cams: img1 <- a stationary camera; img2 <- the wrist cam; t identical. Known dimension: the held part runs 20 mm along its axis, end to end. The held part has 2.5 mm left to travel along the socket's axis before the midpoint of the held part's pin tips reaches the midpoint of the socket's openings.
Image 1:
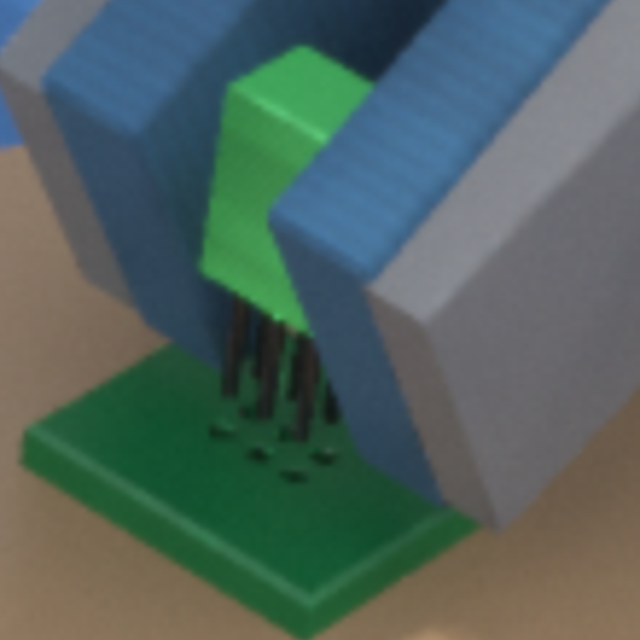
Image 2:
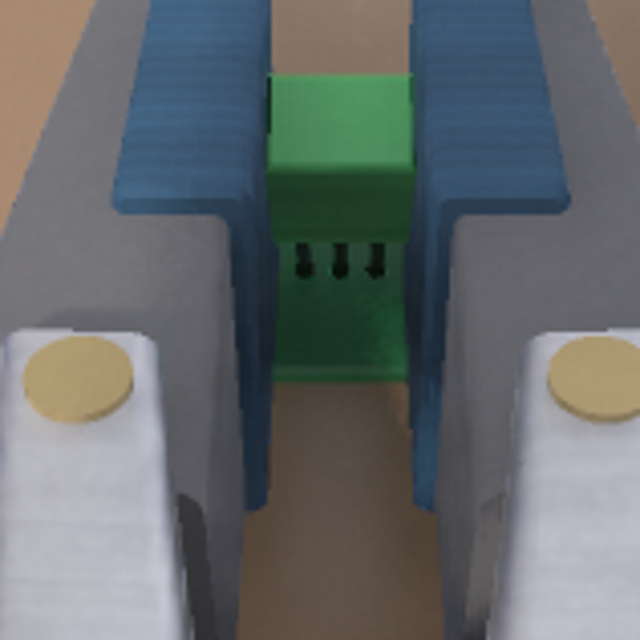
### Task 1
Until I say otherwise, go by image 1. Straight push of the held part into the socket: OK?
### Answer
Yes. It's lined up and straight, so guide it straight in.
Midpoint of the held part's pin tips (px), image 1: (279, 406)
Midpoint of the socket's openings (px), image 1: (273, 443)
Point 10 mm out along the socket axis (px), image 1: (295, 293)
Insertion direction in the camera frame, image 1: [-0.13, 0.87, 0.47]
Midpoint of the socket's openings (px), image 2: (340, 252)
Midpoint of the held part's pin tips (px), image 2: (340, 241)
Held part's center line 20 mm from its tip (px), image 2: (340, 122)
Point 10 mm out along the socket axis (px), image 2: (341, 201)
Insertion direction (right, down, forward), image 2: [-0.01, 0.45, 0.89]
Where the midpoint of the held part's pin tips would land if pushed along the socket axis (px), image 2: (340, 253)
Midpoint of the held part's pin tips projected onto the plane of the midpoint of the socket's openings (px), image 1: (274, 443)
